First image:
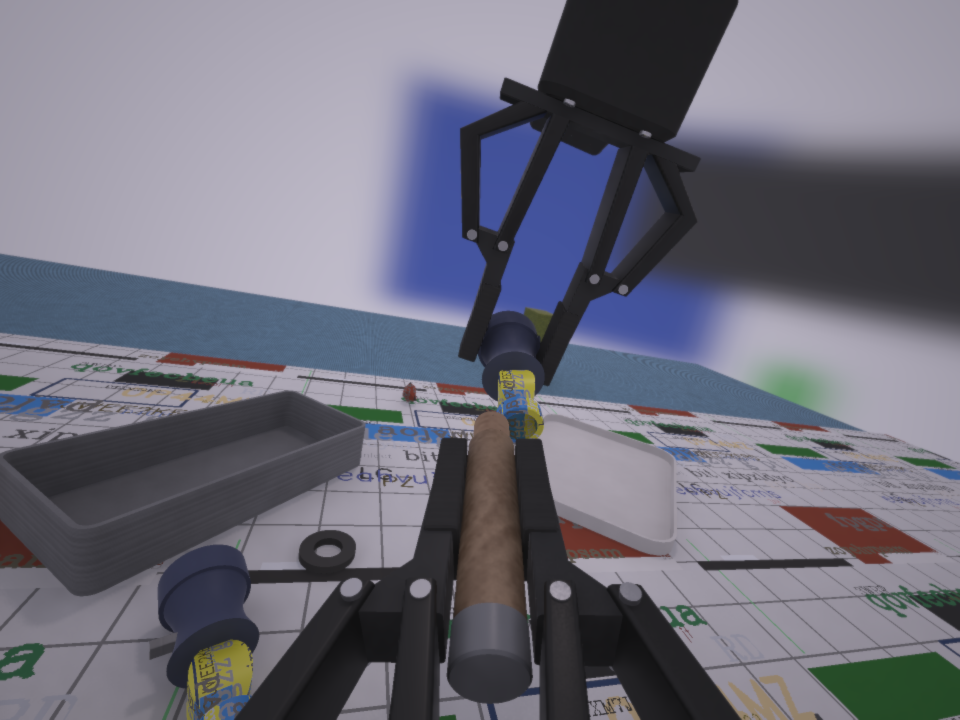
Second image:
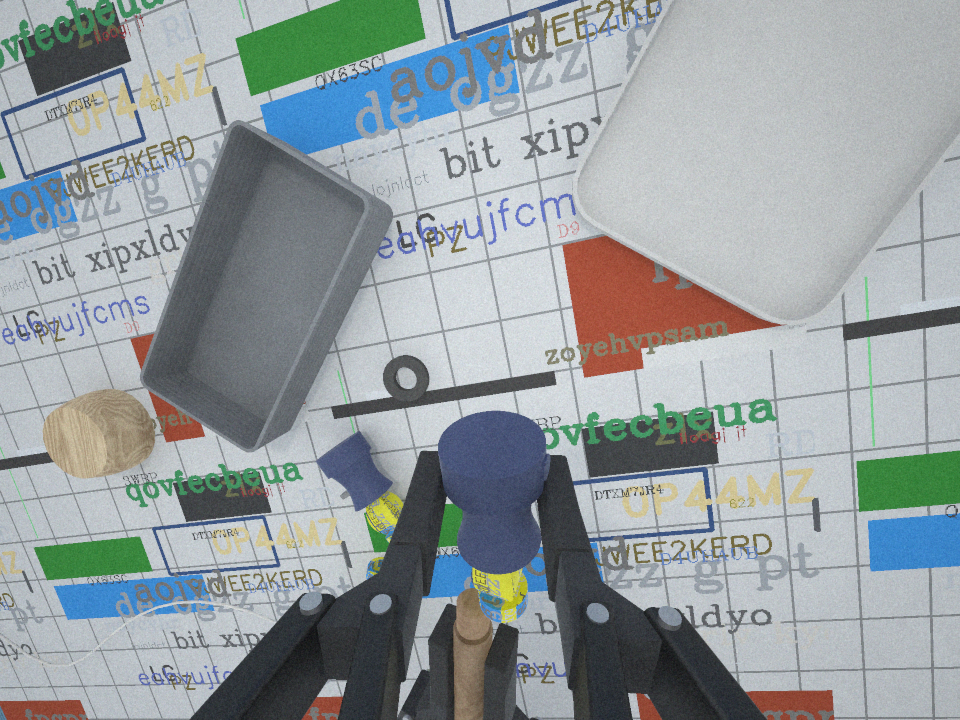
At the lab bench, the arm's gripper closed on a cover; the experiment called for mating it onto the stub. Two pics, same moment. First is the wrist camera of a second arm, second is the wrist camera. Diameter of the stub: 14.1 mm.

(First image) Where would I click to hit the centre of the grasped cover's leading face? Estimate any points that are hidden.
[520, 427]
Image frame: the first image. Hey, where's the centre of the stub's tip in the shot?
[491, 423]
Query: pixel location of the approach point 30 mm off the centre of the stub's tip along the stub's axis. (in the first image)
[491, 389]
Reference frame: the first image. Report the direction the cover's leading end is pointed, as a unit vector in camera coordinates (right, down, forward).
[0.03, 0.51, -0.86]
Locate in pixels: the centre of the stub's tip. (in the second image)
[473, 599]
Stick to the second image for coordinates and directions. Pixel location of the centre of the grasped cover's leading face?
[503, 598]
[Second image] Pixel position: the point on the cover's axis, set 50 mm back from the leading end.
[496, 509]
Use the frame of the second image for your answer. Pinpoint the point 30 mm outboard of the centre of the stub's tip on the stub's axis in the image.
[473, 543]
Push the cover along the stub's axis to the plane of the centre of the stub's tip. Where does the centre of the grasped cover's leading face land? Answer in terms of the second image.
[503, 602]
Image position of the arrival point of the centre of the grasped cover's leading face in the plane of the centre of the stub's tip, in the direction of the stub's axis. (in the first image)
[520, 430]
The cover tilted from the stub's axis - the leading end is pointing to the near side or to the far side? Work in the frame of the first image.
Far side
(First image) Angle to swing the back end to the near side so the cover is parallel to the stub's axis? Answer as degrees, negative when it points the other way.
-7
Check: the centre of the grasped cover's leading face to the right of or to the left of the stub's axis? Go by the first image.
Right
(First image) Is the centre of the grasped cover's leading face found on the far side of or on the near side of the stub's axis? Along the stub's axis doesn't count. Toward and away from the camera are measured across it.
Far side
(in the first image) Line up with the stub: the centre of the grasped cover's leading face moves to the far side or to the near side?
Near side
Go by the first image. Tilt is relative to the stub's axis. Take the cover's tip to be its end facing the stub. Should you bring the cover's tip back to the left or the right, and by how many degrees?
The left, 2°
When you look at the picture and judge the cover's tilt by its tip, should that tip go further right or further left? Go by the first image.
The tip should go further left.
